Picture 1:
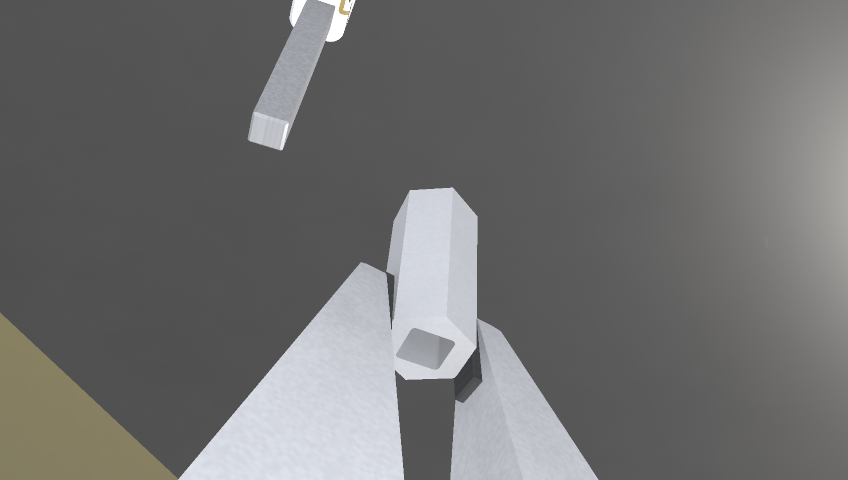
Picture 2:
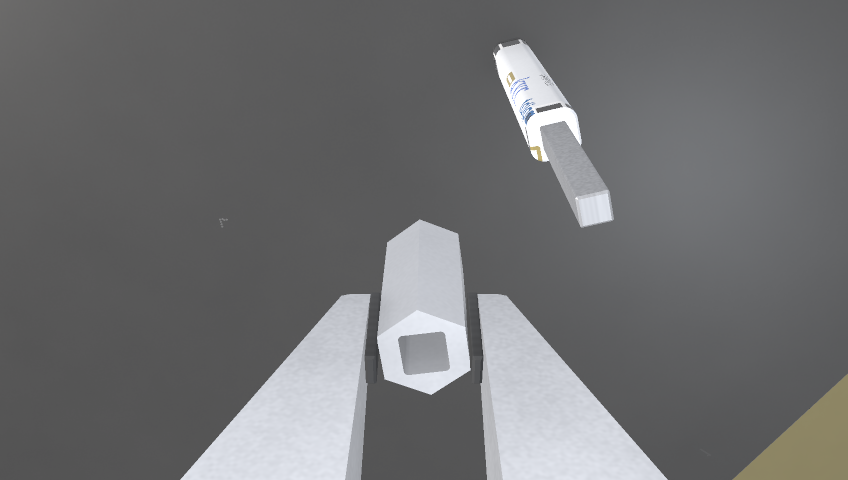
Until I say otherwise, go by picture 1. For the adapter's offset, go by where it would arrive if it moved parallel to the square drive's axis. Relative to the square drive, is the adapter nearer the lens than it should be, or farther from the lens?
Farther

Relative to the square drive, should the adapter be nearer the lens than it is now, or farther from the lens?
Nearer

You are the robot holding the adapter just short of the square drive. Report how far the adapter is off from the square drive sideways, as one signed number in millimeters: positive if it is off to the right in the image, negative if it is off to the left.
+32 mm

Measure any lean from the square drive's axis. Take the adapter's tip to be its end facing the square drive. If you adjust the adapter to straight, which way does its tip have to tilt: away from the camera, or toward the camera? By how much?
Toward the camera, 2 degrees

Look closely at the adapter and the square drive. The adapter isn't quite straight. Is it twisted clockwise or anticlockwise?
clockwise

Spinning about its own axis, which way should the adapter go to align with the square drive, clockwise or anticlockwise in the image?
It should go anticlockwise.
